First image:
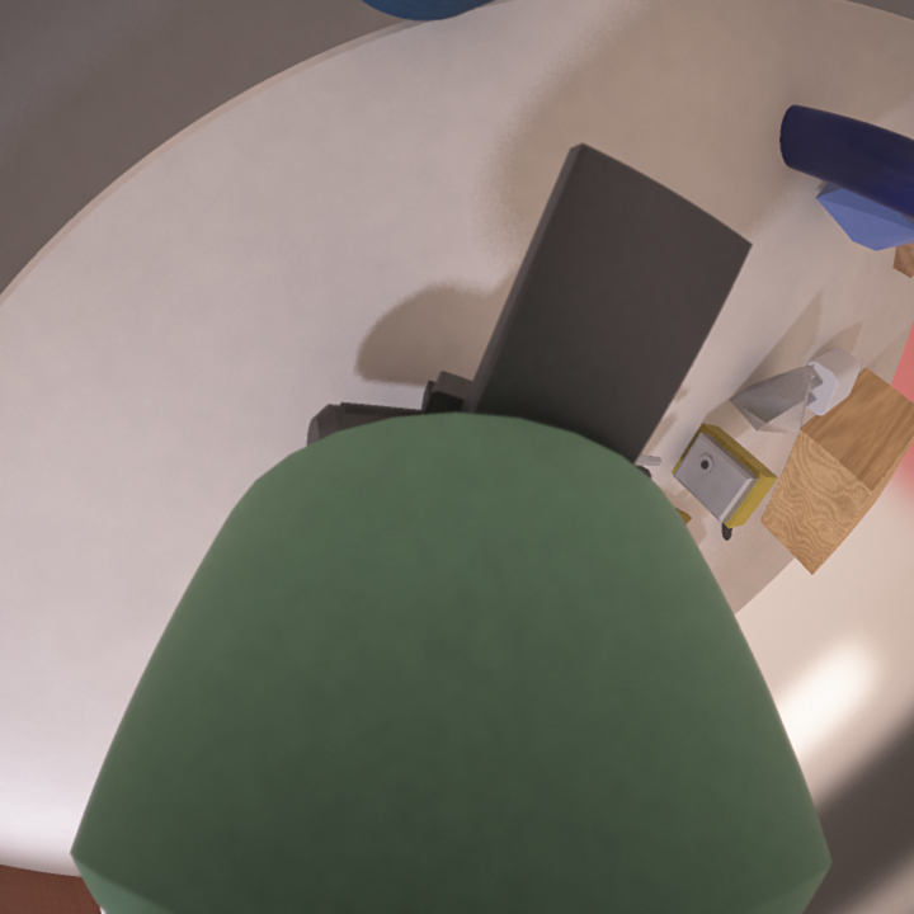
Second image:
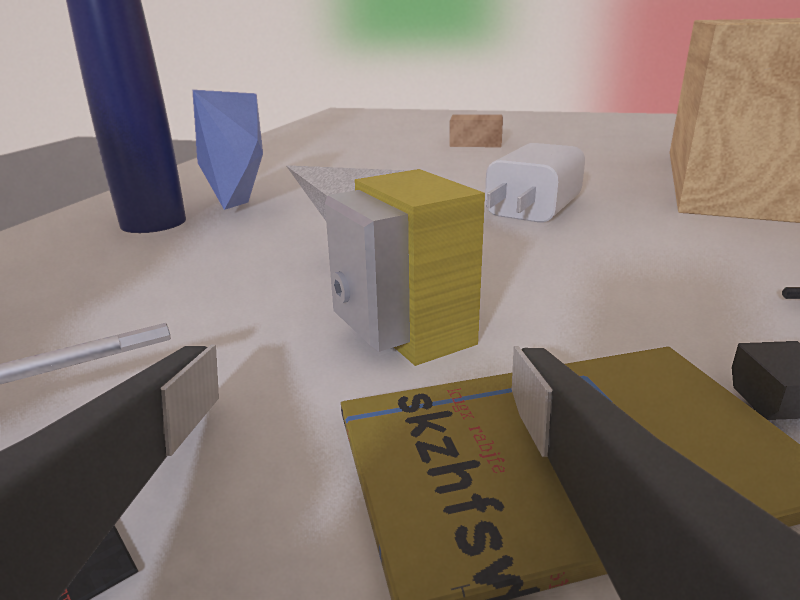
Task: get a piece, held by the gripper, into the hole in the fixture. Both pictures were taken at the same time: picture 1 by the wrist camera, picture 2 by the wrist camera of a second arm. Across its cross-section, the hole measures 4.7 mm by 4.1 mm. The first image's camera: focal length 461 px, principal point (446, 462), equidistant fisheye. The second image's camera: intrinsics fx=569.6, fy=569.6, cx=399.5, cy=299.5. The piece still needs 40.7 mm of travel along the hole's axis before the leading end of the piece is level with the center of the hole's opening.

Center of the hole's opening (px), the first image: (704, 464)
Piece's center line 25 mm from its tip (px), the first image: (618, 458)
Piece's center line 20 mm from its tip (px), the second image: (66, 357)
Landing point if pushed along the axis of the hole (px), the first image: (704, 464)
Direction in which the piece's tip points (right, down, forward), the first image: [0.85, 0.03, 0.52]

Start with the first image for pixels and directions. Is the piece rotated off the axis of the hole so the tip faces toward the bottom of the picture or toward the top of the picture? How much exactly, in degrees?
0°

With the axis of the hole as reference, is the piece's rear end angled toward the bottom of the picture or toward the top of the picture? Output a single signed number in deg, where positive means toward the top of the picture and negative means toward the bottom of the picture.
0
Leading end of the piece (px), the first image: (657, 461)

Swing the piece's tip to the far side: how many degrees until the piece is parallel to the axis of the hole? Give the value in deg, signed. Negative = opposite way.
0
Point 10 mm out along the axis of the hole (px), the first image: (694, 464)

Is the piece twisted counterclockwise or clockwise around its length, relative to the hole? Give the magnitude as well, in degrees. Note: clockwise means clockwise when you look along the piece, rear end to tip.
Can't tell exactly from this view: somewhere between 20° clockwise and 13° counterclockwise. A closer look or another angle would help.
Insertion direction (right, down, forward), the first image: [0.85, 0.03, 0.53]
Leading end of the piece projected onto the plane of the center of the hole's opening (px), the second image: (337, 288)
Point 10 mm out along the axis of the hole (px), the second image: (300, 297)
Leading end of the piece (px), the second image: (168, 331)
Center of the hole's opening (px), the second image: (337, 288)
